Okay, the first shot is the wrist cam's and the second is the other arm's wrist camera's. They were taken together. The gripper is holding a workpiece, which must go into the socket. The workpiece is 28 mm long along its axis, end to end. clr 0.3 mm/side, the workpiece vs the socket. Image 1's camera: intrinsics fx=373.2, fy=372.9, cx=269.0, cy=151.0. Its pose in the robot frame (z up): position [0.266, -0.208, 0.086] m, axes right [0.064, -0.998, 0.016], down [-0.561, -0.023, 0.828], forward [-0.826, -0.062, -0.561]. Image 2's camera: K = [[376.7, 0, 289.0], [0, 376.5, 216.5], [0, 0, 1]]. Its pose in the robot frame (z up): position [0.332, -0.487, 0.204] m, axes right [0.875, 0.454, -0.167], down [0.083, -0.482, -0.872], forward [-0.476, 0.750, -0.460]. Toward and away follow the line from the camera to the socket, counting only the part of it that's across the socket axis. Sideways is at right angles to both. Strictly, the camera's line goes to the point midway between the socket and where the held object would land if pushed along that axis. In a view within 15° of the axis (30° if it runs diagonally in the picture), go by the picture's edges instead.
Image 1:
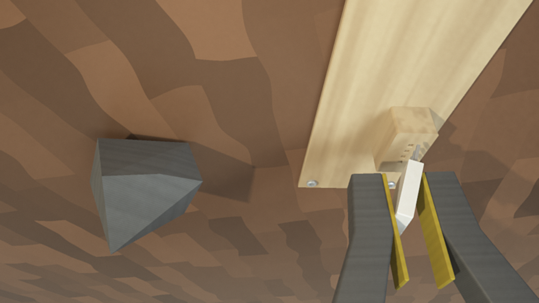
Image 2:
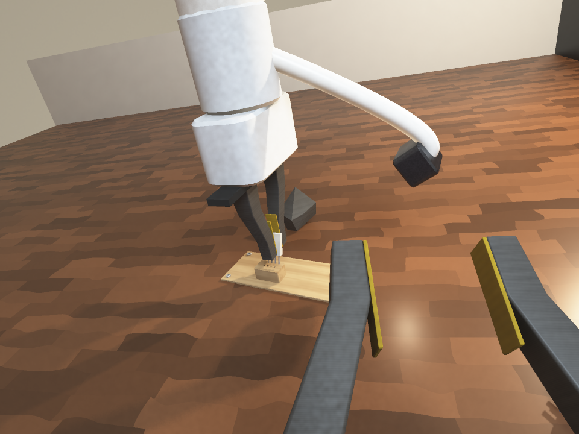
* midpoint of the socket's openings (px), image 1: [405, 154]
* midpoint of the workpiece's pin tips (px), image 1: [413, 154]
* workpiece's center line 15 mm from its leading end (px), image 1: [405, 191]
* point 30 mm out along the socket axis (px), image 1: [426, 234]
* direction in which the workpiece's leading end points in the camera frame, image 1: [0.37, -0.77, 0.52]
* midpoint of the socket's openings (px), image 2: [269, 266]
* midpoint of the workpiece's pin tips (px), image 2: [273, 263]
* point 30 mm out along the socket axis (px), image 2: [262, 237]
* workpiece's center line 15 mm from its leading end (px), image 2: [273, 246]
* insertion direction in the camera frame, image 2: [0.17, 0.87, 0.46]
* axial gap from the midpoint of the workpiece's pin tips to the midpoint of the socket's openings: 3.9 mm
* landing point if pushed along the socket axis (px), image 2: [274, 267]
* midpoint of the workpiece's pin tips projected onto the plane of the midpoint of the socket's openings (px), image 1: [411, 145]

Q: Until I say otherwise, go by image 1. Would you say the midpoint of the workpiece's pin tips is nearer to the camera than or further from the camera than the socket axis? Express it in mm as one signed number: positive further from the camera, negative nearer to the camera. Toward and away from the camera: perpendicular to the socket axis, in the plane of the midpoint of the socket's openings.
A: -5.0

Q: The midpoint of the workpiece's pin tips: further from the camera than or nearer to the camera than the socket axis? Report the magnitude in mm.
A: 5.0 mm nearer

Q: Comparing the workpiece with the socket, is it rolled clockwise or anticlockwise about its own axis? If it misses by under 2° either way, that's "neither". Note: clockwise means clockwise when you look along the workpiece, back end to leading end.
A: anticlockwise

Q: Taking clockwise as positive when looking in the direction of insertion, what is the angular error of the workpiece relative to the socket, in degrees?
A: -5°

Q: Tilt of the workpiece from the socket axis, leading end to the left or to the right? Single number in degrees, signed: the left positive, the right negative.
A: -21

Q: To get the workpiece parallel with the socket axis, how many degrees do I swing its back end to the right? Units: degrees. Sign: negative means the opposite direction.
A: 21

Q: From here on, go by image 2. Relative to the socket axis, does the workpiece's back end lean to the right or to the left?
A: right

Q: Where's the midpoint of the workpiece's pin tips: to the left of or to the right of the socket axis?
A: right
